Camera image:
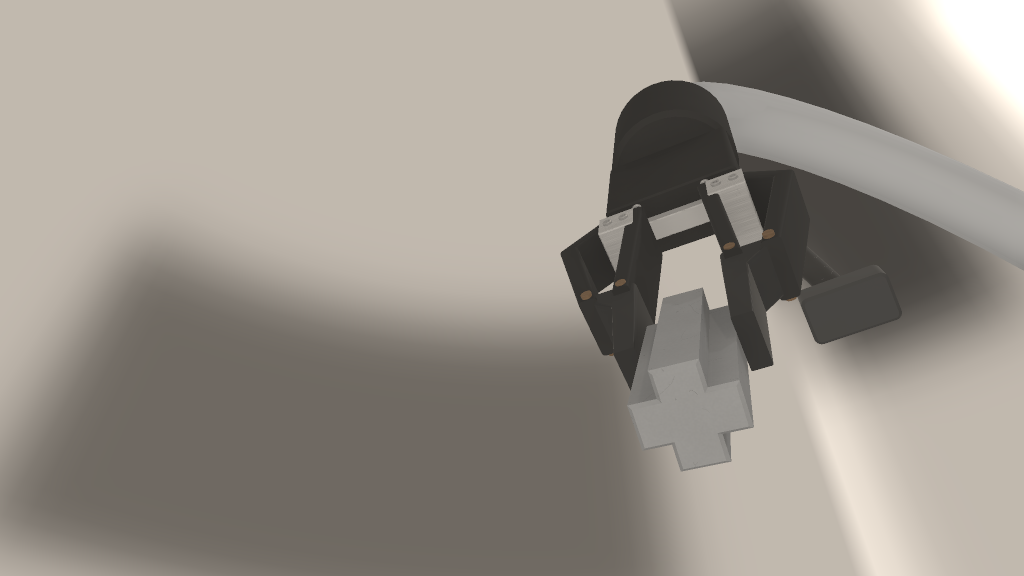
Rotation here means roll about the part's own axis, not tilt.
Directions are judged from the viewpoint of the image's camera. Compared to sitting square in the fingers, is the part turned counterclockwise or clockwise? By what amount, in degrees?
3° clockwise

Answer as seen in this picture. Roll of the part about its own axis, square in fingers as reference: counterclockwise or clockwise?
Clockwise

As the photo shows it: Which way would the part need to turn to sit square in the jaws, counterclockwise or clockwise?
Counterclockwise

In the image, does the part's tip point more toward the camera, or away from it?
Toward

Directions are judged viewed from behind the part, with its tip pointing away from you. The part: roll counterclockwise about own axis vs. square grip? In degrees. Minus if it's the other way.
3
